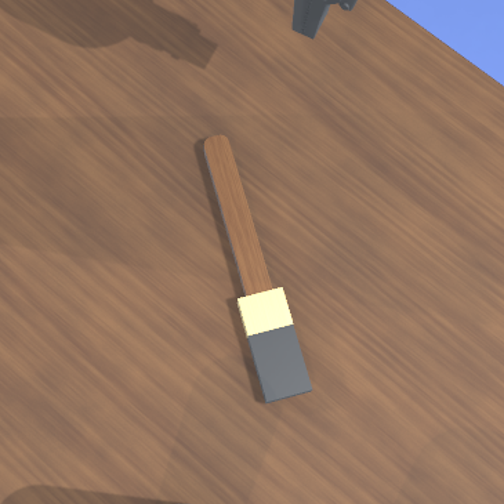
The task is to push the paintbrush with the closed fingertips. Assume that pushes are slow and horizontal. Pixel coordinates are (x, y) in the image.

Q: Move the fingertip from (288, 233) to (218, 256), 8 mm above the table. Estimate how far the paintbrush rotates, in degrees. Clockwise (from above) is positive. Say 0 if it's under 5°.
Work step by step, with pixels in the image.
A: In the image, it goes mostly left.
The center of mass is at (255, 279).
The push's line passes above the center of mass.
Pushing left, above the center of mass, turns it counterclockwise.
Answer: -26
